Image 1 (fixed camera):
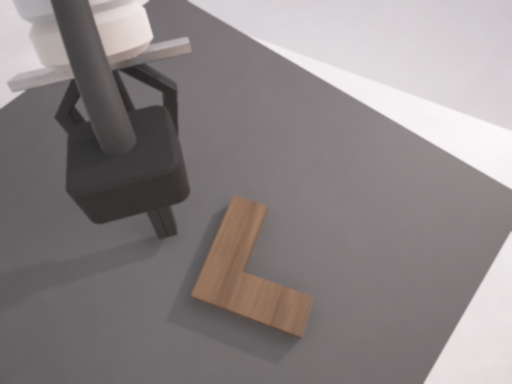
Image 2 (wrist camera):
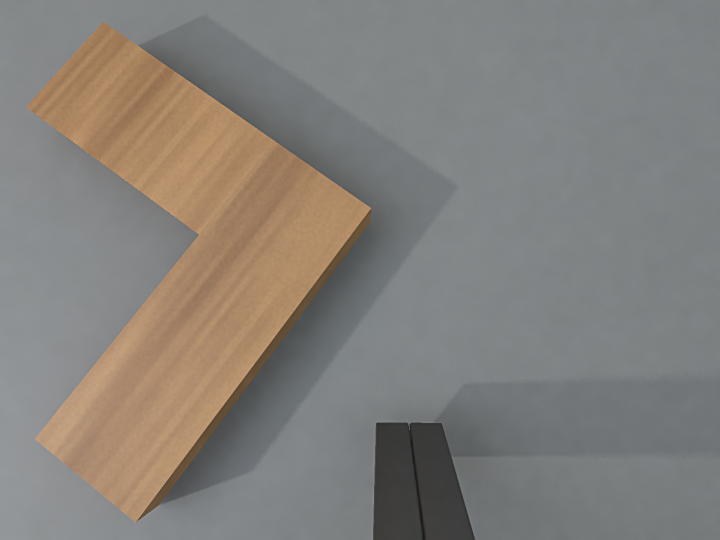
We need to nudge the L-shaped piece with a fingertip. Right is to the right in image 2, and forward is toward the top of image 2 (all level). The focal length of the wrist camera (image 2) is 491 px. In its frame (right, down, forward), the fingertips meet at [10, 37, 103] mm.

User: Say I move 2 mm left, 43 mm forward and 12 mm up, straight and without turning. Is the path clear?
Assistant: Yes.

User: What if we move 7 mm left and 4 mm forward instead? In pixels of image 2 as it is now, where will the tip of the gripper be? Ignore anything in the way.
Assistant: [372, 426]
